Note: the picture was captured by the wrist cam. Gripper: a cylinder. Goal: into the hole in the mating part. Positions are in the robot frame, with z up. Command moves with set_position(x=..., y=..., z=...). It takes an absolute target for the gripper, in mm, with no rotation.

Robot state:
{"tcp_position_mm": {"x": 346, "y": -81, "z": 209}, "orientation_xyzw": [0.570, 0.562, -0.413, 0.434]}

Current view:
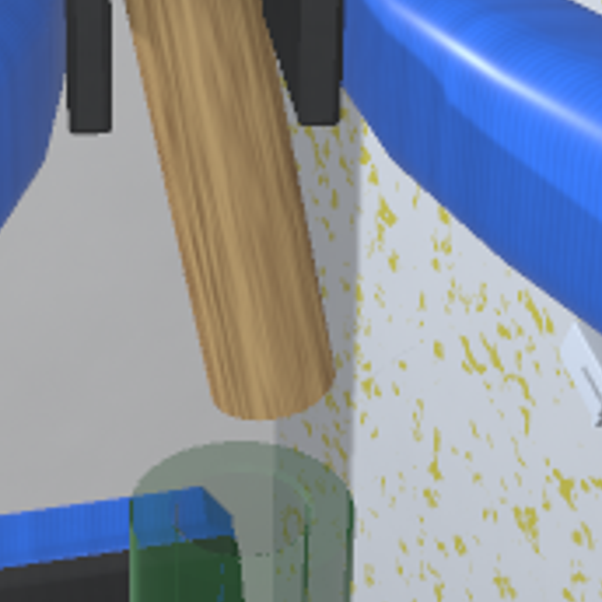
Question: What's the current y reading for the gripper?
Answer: -81

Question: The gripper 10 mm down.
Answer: set_position(x=346, y=-81, z=199)
